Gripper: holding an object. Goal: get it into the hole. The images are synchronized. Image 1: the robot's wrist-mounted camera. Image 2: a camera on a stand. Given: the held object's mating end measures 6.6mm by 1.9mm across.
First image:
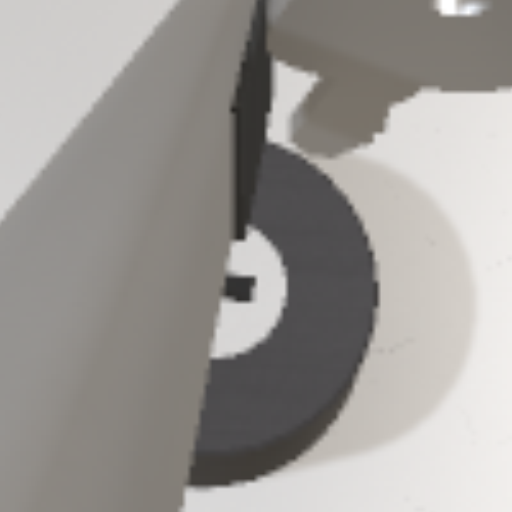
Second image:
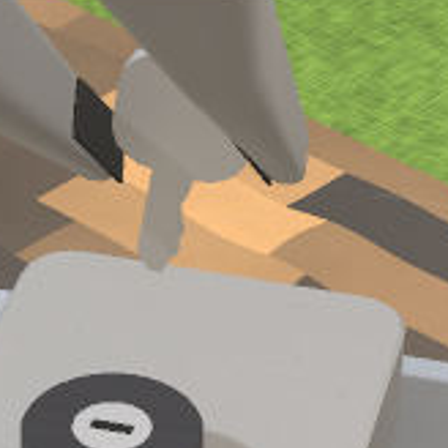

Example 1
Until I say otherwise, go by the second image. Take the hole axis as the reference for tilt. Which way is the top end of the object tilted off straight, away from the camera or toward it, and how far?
Toward the camera, 5 degrees

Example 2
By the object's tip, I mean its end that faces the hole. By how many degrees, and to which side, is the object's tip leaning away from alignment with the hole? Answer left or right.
8 degrees, left

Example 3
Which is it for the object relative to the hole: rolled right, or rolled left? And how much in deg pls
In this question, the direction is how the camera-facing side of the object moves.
Right, 2°
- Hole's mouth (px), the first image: (215, 286)
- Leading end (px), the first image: (320, 144)
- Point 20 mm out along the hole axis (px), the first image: (228, 211)
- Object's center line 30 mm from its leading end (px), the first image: (434, 11)
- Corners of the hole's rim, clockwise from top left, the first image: (177, 270), (255, 276), (253, 302), (174, 296)
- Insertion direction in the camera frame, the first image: [-0.13, 0.51, 0.85]
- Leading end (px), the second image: (155, 267)
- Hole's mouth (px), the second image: (112, 426)
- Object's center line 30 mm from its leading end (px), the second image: (187, 110)
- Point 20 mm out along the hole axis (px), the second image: (111, 324)
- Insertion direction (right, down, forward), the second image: [-0.01, 0.78, 0.62]
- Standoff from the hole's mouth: 30.5 mm
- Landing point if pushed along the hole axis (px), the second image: (154, 424)
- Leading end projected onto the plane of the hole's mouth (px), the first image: (289, 267)

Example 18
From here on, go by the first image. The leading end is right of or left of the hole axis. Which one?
Right

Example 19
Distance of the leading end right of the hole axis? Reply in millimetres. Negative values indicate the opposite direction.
6.0
